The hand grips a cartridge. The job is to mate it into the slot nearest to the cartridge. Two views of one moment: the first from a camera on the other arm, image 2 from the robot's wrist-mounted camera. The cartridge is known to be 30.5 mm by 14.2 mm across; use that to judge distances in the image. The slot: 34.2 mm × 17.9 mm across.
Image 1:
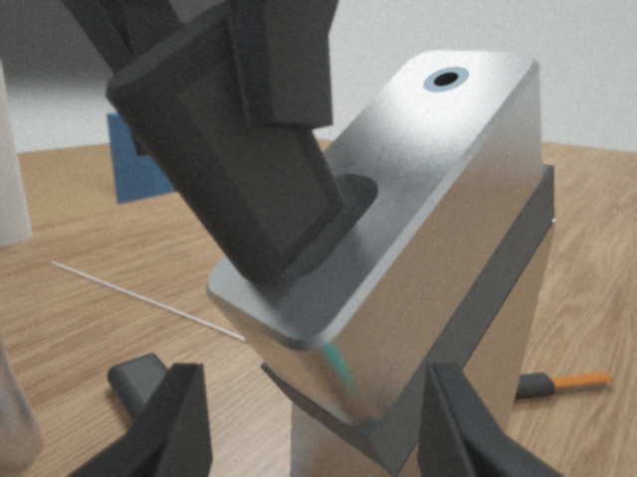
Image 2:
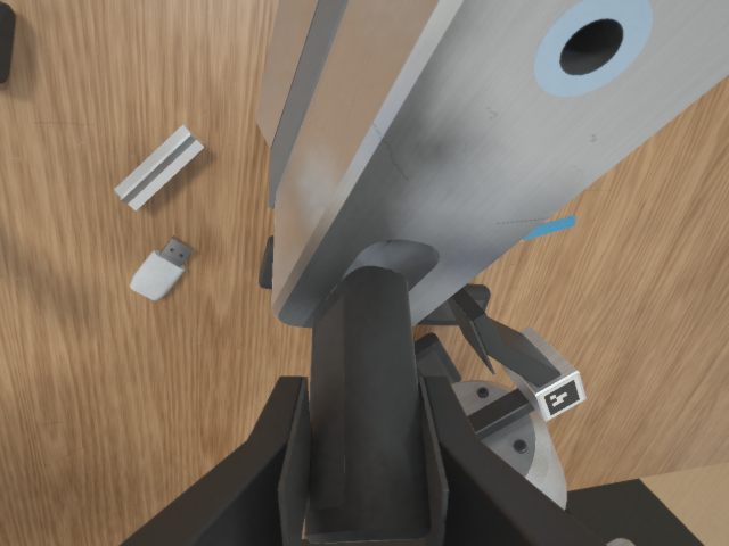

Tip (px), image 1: [294, 237]
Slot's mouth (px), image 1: [320, 222]
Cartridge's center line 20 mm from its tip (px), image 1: [255, 171]
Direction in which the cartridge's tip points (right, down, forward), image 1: [0.38, 0.67, 0.63]
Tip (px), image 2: [356, 297]
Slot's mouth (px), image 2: [378, 283]
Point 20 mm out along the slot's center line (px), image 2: [387, 368]
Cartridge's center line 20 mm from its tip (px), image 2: [358, 380]
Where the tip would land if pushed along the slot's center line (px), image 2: [356, 295]
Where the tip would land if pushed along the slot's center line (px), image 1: [295, 239]
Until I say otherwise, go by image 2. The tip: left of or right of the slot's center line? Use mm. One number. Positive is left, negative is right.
5.3
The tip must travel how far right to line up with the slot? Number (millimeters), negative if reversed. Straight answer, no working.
5.3
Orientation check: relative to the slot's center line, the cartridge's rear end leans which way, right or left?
Left
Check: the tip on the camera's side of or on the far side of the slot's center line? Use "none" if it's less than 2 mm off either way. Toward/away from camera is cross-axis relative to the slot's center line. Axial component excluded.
Far side
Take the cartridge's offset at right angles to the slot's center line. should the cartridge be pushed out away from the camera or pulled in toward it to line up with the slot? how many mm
pulled in toward the camera, 5.0 mm
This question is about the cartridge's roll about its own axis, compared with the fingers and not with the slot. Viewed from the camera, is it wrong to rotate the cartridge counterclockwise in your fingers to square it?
No
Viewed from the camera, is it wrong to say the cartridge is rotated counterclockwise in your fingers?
Yes
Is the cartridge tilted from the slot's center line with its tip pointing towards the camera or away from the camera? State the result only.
Away
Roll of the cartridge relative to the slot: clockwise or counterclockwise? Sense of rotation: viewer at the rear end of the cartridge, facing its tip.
Clockwise
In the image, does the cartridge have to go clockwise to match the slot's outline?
No.
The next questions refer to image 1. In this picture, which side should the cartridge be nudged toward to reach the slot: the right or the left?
It should be nudged toward the right.
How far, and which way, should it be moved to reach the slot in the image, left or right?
7.2 mm right
